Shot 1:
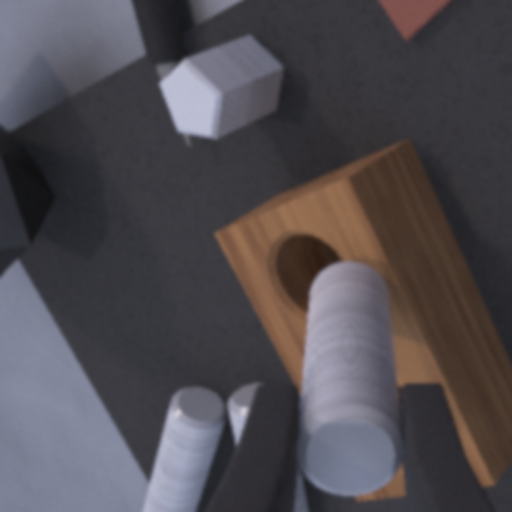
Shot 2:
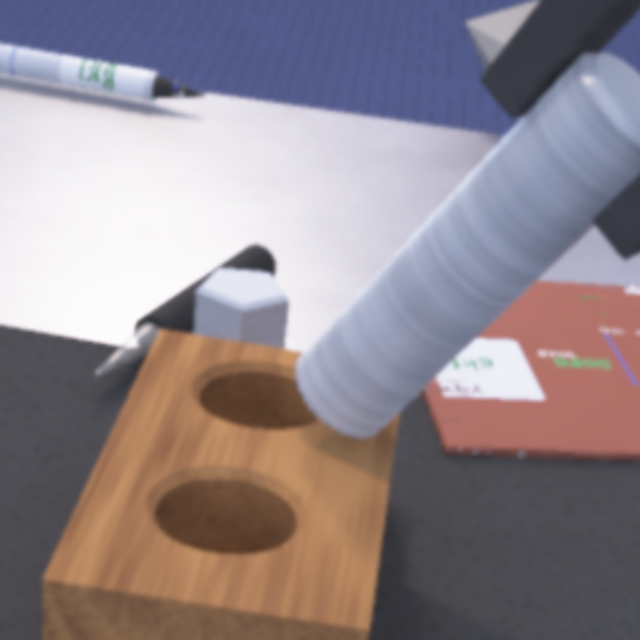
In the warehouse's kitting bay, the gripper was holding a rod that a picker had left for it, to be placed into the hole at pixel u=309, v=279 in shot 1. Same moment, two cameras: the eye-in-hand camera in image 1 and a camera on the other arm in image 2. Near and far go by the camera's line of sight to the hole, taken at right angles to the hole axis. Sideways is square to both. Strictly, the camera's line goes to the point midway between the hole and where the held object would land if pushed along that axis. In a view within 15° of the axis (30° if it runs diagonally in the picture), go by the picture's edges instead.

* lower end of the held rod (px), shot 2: (334, 399)
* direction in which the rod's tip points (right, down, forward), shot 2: [-0.59, 0.49, 0.64]
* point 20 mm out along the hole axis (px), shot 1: (269, 308)
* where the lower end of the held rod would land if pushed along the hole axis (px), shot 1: (358, 288)
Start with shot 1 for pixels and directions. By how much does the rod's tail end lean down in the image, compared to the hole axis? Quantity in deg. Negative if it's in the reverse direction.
16.4
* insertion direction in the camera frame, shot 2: [-0.12, 0.79, 0.61]
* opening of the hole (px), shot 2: (262, 393)
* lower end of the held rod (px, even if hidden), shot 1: (349, 296)
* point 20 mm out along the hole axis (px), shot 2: (270, 306)
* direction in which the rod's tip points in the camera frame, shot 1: [-0.05, -0.49, 0.87]
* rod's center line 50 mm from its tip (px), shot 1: (350, 376)
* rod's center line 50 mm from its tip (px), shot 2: (494, 237)
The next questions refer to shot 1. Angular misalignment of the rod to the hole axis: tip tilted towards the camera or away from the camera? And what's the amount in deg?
away, 28.6°
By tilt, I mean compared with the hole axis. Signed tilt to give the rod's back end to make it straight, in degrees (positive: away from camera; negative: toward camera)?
+28.6°
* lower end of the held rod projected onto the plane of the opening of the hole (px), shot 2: (331, 421)
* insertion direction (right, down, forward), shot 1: [0.49, -0.51, 0.71]
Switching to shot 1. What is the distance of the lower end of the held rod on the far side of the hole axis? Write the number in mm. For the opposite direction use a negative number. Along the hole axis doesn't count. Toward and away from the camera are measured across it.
-13.3
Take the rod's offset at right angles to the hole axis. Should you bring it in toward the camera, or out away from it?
Out away from it
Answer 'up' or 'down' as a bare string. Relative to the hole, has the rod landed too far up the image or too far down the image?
down
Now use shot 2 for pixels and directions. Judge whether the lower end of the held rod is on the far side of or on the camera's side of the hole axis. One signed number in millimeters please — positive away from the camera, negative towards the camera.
-8.2
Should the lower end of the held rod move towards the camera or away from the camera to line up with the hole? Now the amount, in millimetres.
away, 8.2 mm
